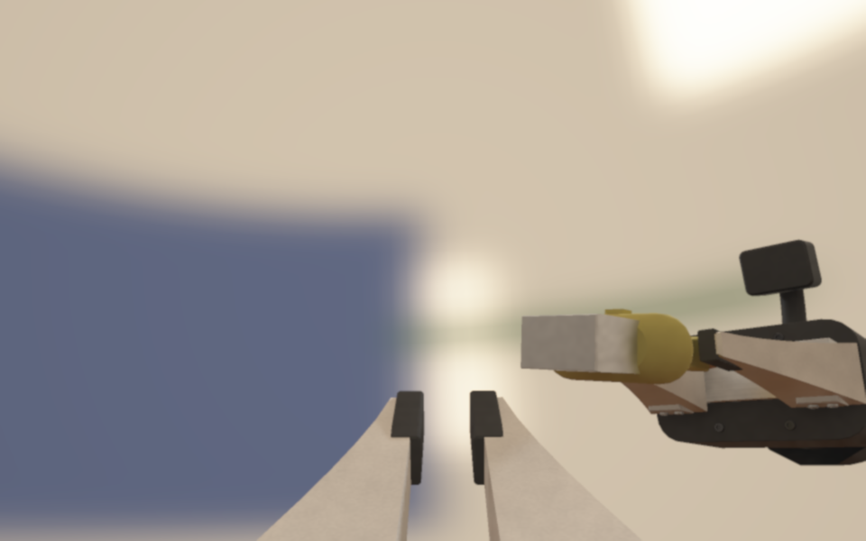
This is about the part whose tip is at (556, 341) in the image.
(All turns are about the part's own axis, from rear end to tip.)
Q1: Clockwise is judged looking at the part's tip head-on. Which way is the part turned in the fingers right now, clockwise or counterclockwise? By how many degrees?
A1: clockwise, 7°

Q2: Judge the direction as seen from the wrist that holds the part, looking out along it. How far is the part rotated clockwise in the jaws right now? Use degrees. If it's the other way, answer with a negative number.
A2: -7

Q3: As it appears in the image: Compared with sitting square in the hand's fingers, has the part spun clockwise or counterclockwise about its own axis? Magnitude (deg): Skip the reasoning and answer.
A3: clockwise, 7°

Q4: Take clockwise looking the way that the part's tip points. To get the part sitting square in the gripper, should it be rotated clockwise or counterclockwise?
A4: clockwise
